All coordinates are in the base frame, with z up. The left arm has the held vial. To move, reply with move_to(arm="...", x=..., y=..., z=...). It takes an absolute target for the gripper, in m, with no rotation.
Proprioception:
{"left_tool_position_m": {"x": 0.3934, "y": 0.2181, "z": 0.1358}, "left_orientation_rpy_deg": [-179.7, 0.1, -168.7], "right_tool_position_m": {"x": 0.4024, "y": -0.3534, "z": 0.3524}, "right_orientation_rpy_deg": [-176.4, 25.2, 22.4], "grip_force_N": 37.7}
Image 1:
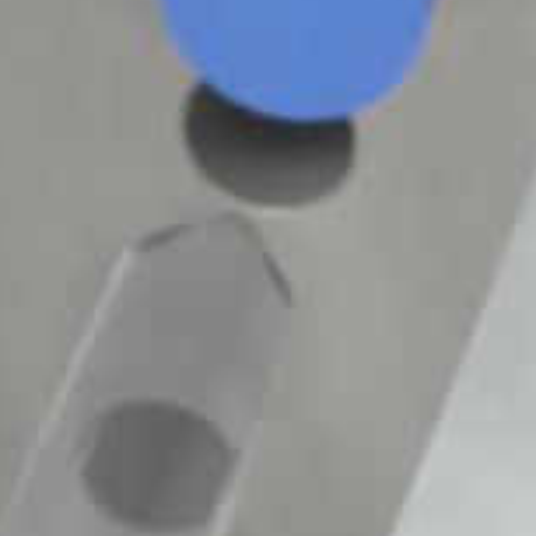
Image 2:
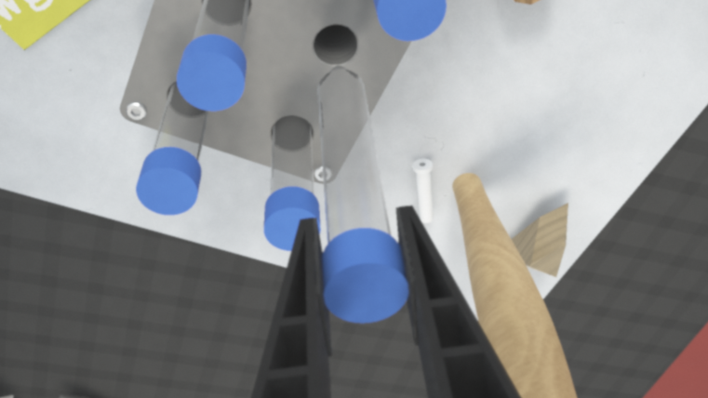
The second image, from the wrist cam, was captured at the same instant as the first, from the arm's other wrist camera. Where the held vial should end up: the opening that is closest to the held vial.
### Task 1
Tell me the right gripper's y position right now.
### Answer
-0.3534
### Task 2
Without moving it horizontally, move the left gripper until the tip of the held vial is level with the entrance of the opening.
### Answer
move_to(arm="left", x=0.3934, y=0.2181, z=0.1190)
